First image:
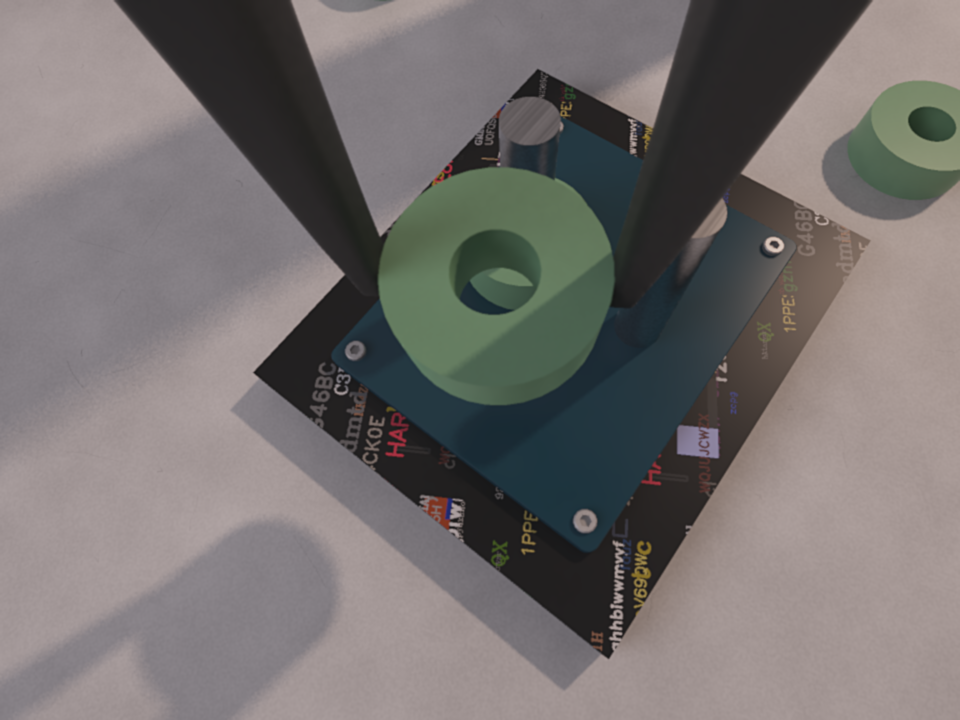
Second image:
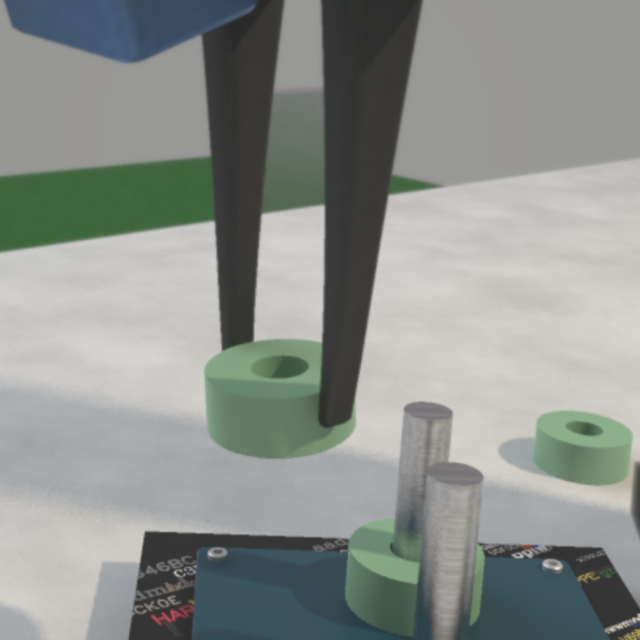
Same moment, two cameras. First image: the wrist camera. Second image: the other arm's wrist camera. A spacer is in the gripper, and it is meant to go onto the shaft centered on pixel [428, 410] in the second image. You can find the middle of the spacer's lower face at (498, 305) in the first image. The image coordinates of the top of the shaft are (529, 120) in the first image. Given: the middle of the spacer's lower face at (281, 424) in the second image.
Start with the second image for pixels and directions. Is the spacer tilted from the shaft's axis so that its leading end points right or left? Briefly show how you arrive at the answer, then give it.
Leading end at (281, 424)
10 mm back along its center line: (280, 382)
If it were straight, that would be at (284, 381)
The difference has a component of 4.1 px left
At about 4.46 px/mm, that's 4.1 / 4.46 = 0.9 mm
Its upper end leans asin(0.9 / 10) = 5° that way, so its leading end points right
Answer: right

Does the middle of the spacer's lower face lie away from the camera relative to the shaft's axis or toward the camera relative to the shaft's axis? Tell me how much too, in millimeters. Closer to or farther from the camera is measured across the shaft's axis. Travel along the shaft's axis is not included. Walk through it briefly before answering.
The second image: leading end at (281, 424), shaft at (428, 410)
The first image: leading end at (498, 305), shaft at (529, 120)
Let g be the gap along the axis, d the offset away from the second image's camera, and s the offset to the right in the second image
s ≈ -34.0 mm
In the second image it looks -6.6 mm out along the axis: 0.93 g + 0.35 d + 0.02 s = -6.6
In the first image it looks -4.1 mm across the axis (right is positive): -0.75 d + 0.67 s = -4.1
Solving: g = 3.0 mm, d = -24.9 mm
Answer: toward, 24.9 mm

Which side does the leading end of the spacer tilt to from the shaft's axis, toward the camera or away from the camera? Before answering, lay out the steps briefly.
If it were straight, the spacer would be seen about 68° from end-on
It's seen about 65° from end-on
Its upper end leans 68 - 65 = 3° toward the camera, so its leading end points away from the camera
Answer: away

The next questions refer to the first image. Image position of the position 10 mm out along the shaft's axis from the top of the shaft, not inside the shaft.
(531, 79)

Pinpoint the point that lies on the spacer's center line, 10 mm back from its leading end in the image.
(495, 281)

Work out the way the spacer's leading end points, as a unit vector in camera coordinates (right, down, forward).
[0.07, 0.26, 0.96]

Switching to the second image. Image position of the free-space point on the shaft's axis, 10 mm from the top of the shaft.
(431, 371)

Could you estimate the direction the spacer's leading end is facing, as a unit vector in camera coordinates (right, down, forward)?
[0.03, 0.98, 0.21]

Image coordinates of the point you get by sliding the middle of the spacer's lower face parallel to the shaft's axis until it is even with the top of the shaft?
(280, 437)

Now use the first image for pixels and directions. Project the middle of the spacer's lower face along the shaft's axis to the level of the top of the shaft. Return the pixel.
(499, 313)
